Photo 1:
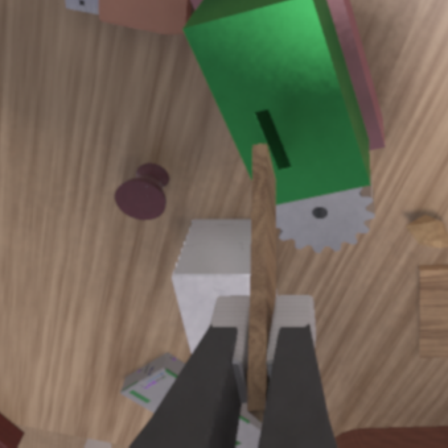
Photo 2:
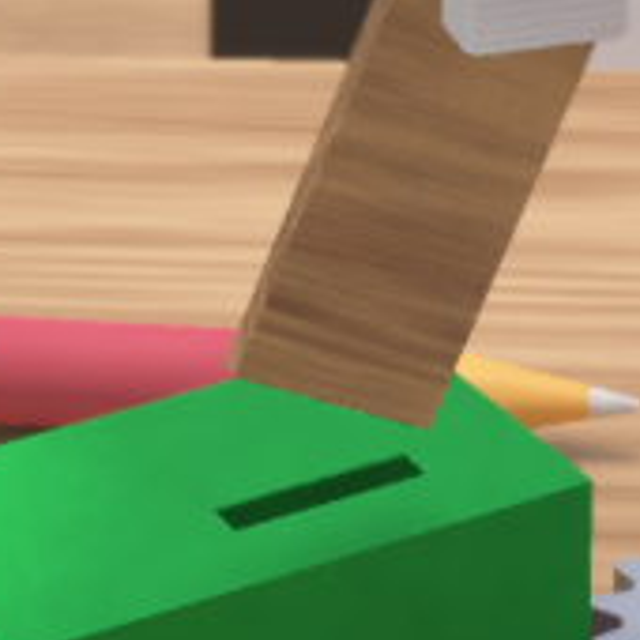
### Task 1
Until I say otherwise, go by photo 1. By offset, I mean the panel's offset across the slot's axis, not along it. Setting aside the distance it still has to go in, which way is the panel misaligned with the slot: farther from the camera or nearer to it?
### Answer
Farther
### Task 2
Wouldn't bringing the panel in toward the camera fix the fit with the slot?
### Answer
Yes
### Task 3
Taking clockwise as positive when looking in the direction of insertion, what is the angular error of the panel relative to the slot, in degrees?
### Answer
14.3°
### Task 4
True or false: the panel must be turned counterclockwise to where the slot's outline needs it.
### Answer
True
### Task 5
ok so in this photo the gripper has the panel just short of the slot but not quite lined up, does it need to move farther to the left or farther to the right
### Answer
farther to the right
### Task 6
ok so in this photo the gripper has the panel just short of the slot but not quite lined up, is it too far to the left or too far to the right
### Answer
too far to the left
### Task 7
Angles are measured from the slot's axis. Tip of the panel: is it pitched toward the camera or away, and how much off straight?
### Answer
Toward, 22.9°
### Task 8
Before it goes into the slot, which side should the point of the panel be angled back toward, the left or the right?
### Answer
It should be angled back toward the right.
